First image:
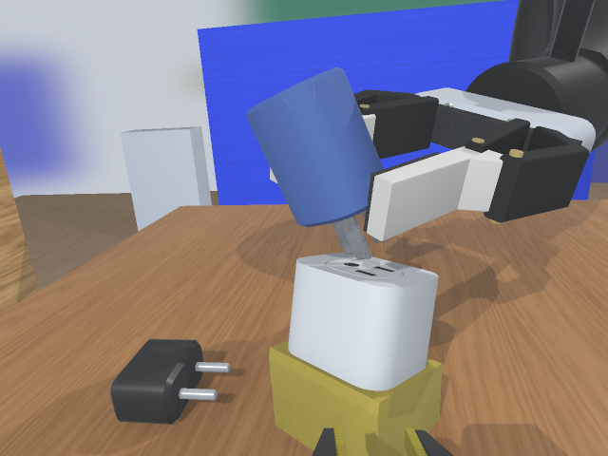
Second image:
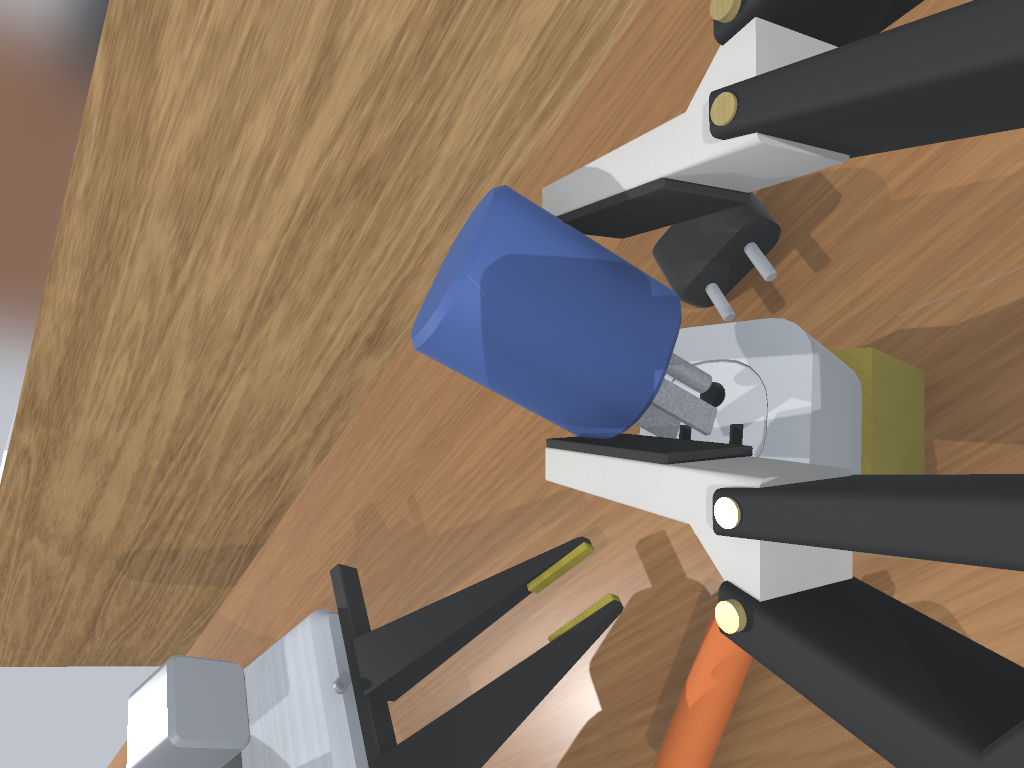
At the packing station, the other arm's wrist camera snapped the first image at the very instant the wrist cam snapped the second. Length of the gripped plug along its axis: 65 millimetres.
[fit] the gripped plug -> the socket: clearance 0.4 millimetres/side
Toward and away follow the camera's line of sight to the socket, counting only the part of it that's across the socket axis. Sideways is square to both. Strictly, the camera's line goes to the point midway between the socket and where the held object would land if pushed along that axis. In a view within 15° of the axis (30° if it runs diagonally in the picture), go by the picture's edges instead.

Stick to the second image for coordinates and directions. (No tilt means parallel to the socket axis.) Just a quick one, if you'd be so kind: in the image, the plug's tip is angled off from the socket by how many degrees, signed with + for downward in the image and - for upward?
+5.4°
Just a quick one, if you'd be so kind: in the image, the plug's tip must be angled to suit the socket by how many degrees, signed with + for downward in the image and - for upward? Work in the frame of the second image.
-5.4°
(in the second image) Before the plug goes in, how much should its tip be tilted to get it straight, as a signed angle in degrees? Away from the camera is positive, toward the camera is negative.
+30.4°
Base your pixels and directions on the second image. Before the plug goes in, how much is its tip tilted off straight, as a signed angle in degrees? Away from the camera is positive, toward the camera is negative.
-30.4°
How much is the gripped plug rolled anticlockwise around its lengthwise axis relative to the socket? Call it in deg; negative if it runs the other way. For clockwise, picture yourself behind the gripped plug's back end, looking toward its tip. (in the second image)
0.0
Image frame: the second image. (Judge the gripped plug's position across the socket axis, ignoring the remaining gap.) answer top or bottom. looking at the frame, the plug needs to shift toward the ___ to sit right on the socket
bottom
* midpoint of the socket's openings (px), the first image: [363, 267]
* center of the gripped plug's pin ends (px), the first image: [362, 251]
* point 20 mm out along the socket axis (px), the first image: [370, 216]
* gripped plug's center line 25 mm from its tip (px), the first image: [337, 192]
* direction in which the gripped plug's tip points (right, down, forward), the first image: [0.41, 0.88, 0.24]
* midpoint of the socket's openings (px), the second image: [710, 419]
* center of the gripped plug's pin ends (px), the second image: [700, 407]
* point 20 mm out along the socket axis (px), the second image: [668, 401]
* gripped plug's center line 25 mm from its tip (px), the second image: [610, 355]
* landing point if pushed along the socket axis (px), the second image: [712, 413]
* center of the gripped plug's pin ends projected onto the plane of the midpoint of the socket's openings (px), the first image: [360, 266]
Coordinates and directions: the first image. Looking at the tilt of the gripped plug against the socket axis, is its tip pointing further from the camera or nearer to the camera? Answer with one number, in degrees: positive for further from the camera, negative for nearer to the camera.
13.0
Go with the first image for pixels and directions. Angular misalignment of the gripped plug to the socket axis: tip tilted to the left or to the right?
right
